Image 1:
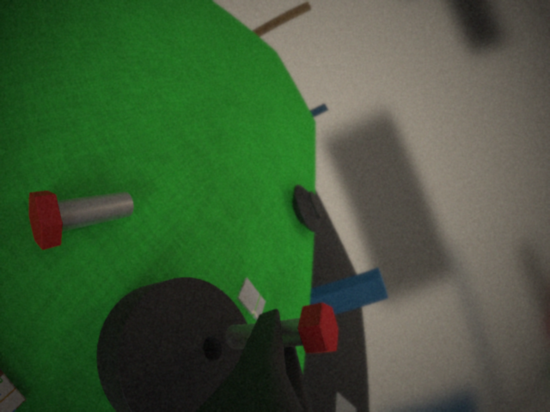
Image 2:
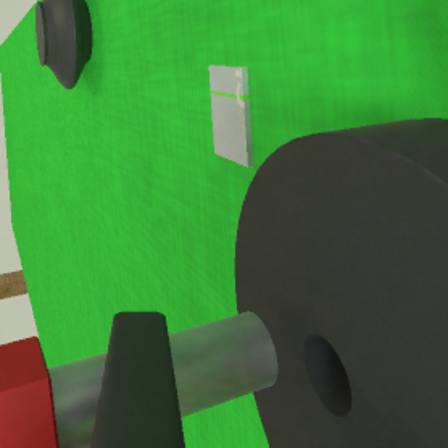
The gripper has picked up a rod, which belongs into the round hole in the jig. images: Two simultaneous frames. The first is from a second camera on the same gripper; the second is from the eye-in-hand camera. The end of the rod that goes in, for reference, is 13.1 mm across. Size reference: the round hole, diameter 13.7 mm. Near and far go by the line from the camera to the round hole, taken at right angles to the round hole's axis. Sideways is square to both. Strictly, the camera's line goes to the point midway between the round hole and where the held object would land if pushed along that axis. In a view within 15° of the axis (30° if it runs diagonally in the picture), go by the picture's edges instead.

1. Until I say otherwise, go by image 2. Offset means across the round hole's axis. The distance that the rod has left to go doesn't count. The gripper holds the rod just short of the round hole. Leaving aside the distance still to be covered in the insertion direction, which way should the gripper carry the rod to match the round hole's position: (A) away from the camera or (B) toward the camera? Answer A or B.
B

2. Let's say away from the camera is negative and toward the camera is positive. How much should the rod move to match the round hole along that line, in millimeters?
+5.9 mm

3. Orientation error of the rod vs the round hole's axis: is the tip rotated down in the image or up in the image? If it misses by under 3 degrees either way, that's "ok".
ok

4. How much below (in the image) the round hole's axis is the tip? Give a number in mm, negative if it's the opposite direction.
-7.3

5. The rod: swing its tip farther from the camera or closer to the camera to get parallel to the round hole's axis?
closer

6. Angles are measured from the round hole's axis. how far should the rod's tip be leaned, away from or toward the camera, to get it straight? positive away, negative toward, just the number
-3°
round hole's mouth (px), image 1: (212, 348)
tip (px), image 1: (233, 336)
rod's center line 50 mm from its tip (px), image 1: (327, 327)
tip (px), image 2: (258, 347)
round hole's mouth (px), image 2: (326, 373)
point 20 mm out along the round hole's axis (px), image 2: (231, 406)
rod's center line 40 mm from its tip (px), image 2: (57, 412)
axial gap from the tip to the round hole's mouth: 9.0 mm
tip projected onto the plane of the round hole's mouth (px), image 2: (296, 336)
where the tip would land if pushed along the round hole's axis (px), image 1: (221, 337)

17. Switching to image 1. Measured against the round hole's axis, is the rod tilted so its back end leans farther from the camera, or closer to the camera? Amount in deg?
closer, 1 degree

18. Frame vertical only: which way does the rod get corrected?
Toward the bottom

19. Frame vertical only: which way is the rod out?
Toward the top
